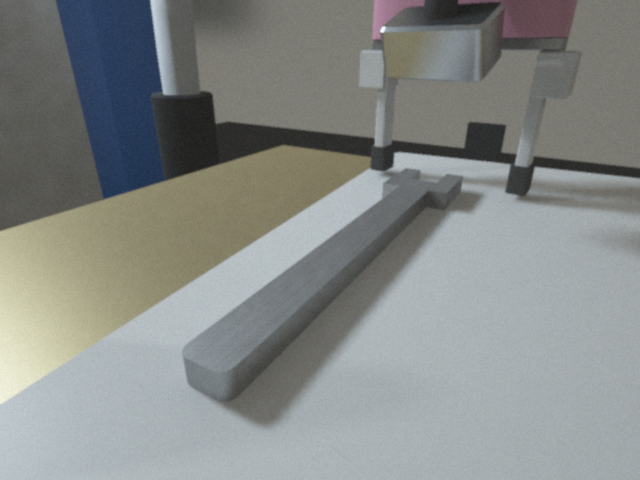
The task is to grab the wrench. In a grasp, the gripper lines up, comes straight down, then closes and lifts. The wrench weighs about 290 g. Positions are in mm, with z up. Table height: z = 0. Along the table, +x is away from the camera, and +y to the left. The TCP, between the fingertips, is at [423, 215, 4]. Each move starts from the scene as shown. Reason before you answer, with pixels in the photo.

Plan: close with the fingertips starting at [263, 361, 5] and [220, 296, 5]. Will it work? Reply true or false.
Open fingertips: [89, 335] and [315, 475]
Their height above the table: 5 mm
Way in: clear.
The fingers overlap it by 5 mm from their tips.
They meet a corner or a slope.
That's too steep for friction to hold.
Answer: false

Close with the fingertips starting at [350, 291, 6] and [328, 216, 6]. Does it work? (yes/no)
Open fingertips: [328, 219] and [502, 238]
Their height above the table: 6 mm
Way in: clear.
The fingers overlap it by 4 mm from their tips.
Width at the pads: 19 mm
Once gripped, the pads press on it about 10° from head-on.
Weight: about 290 g
Center of mass: [375, 228], 3 mm horizontally from the middle of where it's gripped
The pads can hold that.
Answer: yes

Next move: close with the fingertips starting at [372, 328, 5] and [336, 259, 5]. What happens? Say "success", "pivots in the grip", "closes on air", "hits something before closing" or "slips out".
Open fingertips: [256, 204] and [399, 231]
Their height above the table: 5 mm
Way in: clear.
The fingers overlap it by 5 mm from their tips.
Width at the pads: 17 mm
Once gripped, the pads press on it head-on.
Weight: about 290 g
Center of mass: [375, 228], 1 mm horizontally from the middle of where it's gripped
The pads can hold that.
Answer: success
